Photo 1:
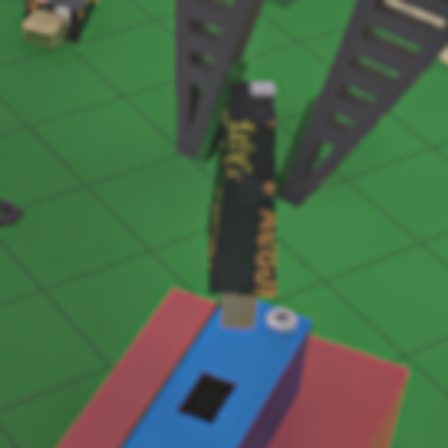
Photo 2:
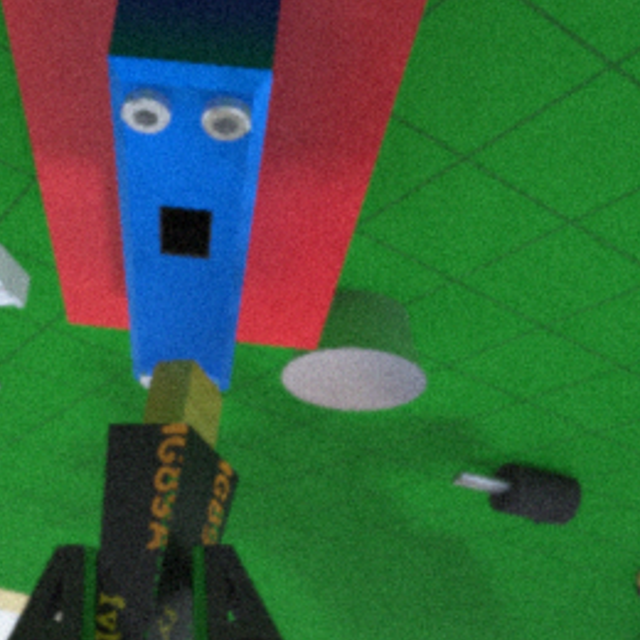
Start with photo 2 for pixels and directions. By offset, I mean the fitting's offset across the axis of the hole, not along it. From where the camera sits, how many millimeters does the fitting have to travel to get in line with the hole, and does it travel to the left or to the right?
3.3 mm, to the left
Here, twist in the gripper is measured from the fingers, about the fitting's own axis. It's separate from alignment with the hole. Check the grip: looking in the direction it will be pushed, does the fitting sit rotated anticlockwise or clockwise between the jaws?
It sits rotated anticlockwise between the jaws.
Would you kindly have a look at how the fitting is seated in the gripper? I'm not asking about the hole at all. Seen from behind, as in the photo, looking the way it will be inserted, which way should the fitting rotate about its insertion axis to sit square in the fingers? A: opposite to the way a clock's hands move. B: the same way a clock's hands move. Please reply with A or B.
B
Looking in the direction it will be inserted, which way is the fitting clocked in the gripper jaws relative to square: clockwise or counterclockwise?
Counterclockwise
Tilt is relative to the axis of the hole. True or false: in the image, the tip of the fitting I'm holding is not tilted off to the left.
True
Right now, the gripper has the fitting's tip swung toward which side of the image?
Right
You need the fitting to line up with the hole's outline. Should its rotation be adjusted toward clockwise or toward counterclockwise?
It should be adjusted toward clockwise.
